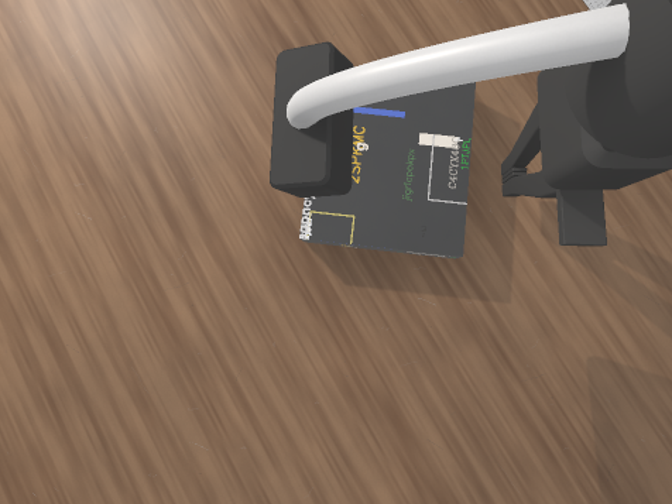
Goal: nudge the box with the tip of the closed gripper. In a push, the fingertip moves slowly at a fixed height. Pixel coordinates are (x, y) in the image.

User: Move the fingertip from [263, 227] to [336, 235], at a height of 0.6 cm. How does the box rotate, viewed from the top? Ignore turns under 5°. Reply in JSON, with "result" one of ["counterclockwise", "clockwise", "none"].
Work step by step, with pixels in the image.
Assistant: In the image, it goes mostly right.
The center of mass is at [389, 162].
The push's line passes below the center of mass.
Pushing right, below the center of mass, turns it counterclockwise.
Answer: {"result": "counterclockwise"}
